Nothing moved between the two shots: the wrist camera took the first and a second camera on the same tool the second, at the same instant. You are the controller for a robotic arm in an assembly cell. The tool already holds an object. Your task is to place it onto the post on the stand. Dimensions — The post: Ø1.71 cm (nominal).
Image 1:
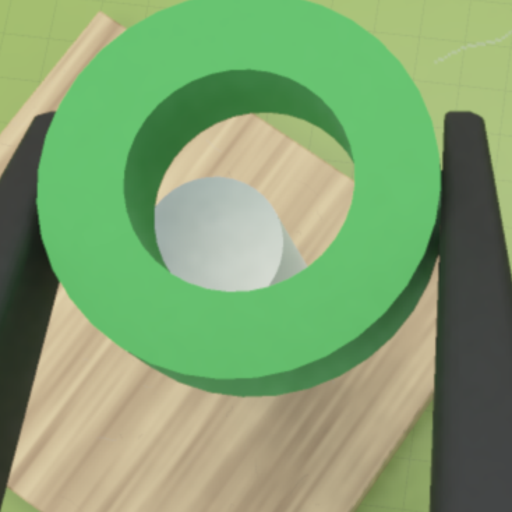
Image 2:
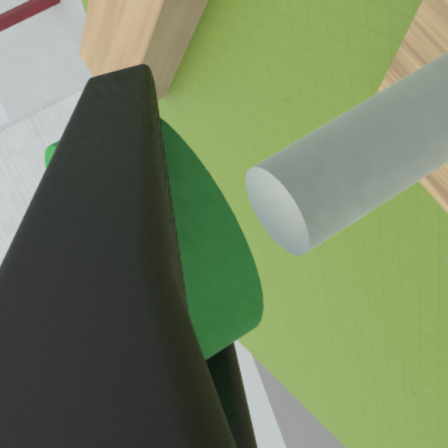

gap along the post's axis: 15.8 mm
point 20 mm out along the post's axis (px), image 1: [176, 203]
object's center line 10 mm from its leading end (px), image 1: [245, 188]
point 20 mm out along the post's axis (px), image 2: [178, 271]
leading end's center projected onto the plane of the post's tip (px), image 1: [280, 245]
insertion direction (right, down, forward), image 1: [0.00, 0.26, 0.97]
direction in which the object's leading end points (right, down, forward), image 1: [0.00, 0.27, 0.96]
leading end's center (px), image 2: [186, 218]
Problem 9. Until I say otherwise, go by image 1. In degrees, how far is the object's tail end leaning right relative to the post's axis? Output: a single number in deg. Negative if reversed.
0.0
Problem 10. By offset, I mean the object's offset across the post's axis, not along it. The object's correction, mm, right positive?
-8.3 mm
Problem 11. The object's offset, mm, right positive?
8.3 mm
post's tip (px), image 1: [211, 245]
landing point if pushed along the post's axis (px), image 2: [265, 171]
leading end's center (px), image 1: [260, 213]
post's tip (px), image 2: [276, 211]
